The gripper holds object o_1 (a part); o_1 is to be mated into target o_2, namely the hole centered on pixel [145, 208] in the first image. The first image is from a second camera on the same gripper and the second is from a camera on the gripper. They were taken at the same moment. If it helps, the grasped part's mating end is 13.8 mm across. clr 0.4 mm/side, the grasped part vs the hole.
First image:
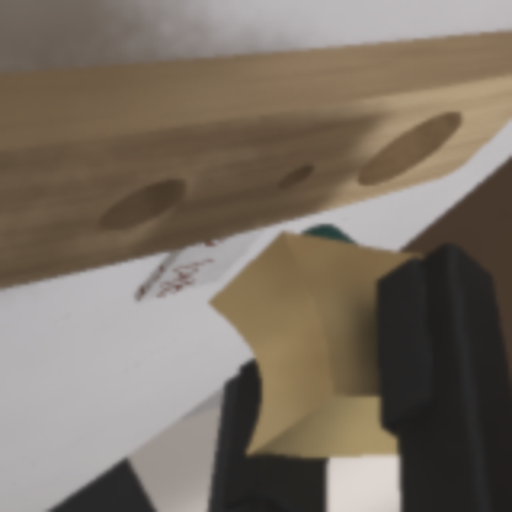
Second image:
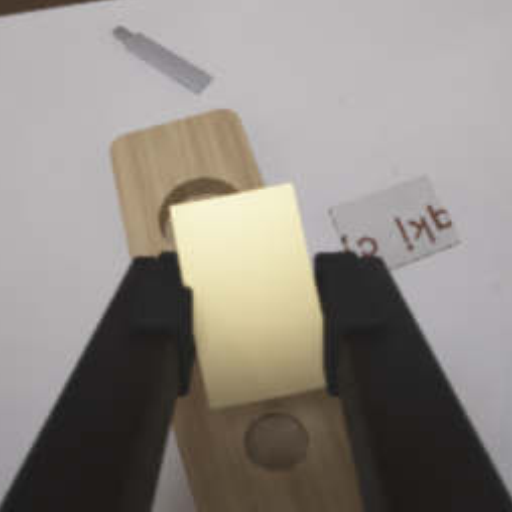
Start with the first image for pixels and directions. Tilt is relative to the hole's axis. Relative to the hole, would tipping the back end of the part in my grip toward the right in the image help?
Yes
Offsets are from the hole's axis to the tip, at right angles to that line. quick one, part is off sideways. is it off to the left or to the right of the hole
to the right
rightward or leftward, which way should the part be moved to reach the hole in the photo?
leftward
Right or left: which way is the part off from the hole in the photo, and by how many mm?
Right, 22.2 mm
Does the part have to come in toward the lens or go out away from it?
in
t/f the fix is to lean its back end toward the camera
false
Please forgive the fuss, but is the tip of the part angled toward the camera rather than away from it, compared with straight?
No
